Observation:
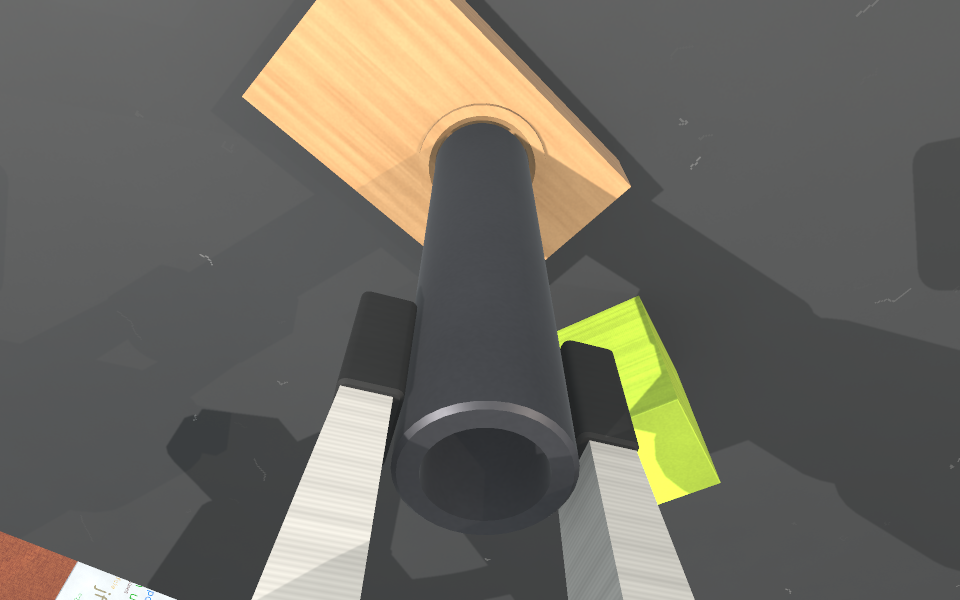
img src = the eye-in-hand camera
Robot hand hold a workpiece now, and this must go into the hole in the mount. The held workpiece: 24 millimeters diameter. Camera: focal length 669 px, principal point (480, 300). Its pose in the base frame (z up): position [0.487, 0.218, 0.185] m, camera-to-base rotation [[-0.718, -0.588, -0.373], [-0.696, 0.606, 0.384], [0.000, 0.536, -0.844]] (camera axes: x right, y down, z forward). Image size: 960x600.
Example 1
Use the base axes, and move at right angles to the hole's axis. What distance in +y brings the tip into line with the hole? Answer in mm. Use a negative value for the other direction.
0.0
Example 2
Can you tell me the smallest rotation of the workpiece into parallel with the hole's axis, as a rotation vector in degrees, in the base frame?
[0, 0, 0]
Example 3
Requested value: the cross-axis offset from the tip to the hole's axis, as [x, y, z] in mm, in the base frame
[0.0, 0.0, 0.0]
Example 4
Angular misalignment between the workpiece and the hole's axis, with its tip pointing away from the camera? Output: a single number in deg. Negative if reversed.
0
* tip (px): (482, 168)
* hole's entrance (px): (482, 168)
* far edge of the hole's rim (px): (482, 211)
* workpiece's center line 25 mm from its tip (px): (482, 210)
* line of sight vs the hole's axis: 21°
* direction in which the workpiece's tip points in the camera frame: [0.00, -0.54, 0.84]
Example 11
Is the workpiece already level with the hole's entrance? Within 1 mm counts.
yes
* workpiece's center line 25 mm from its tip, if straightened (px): (482, 209)
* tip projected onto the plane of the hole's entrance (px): (482, 168)
